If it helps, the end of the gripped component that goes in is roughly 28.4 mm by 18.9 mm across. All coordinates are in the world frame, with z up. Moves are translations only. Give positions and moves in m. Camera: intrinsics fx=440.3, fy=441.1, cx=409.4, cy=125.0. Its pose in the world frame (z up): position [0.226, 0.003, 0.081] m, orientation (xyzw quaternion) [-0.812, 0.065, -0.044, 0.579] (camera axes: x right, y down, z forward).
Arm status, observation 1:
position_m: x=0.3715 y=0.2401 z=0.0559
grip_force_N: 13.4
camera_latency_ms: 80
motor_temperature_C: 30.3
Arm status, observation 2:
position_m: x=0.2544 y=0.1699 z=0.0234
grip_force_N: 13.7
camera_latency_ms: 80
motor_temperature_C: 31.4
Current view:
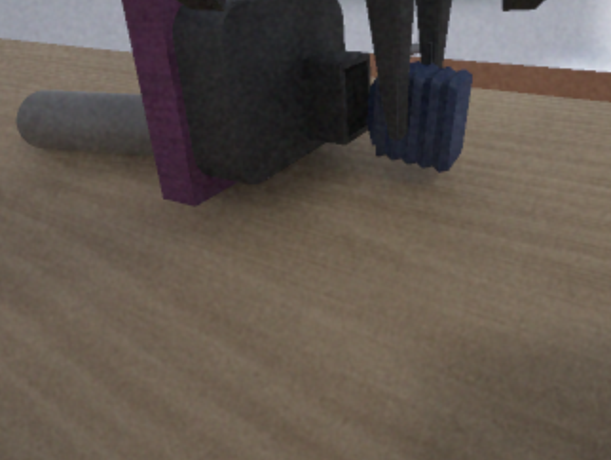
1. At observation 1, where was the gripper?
x=0.3715 y=0.2401 z=0.0559

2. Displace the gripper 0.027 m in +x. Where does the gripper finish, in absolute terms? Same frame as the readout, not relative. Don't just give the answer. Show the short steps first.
Now at x=0.2544 y=0.1699 z=0.0234
Move by x=0.0270 y=0.0000 z=0.0000
x: 0.2544 + 0.0270 = 0.2814
y: 0.1699 + 0.0000 = 0.1699
z: 0.0234 + 0.0000 = 0.0234
So: x=0.2814 y=0.1699 z=0.0234
